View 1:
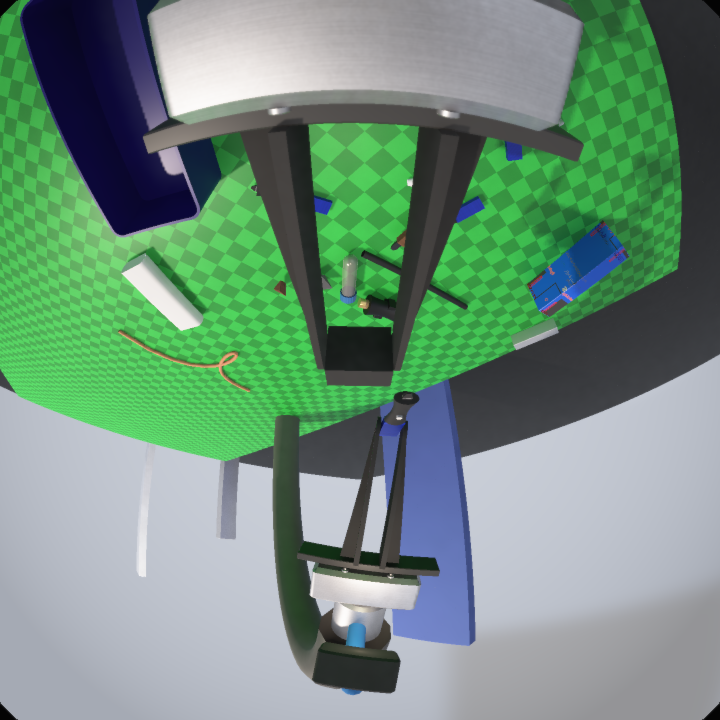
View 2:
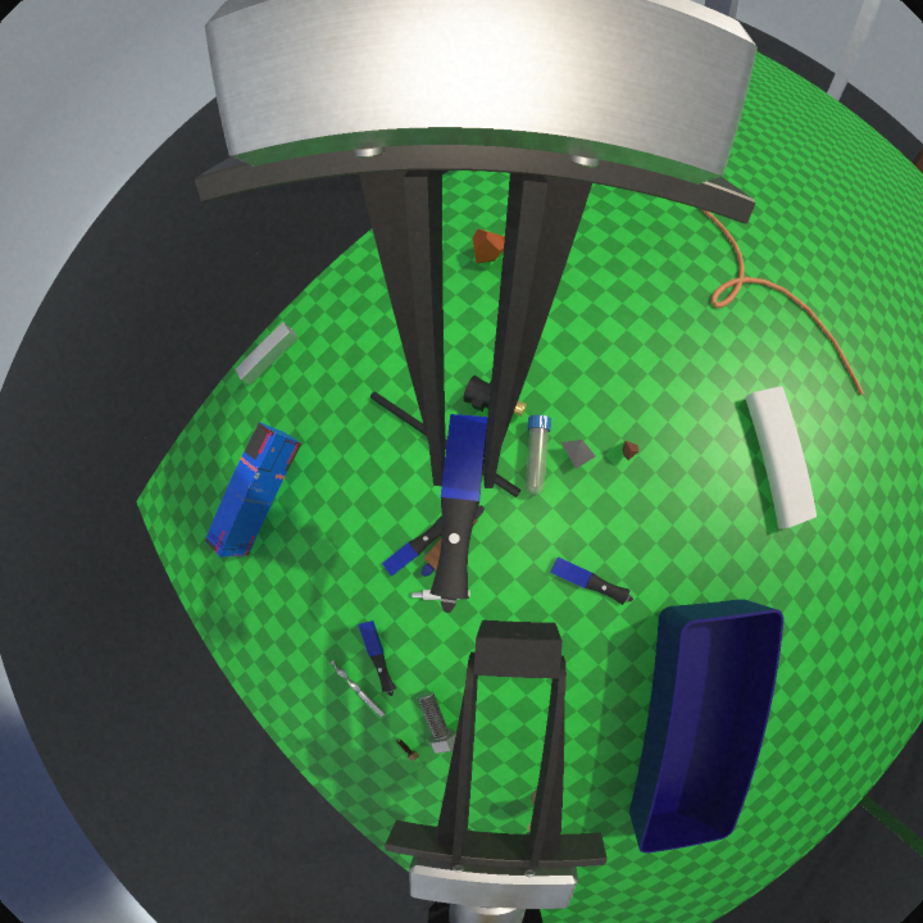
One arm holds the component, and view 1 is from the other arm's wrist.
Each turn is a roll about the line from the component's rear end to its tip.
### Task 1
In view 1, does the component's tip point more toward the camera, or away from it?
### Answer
Toward
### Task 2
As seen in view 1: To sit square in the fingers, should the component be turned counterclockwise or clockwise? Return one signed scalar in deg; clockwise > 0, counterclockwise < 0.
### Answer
7
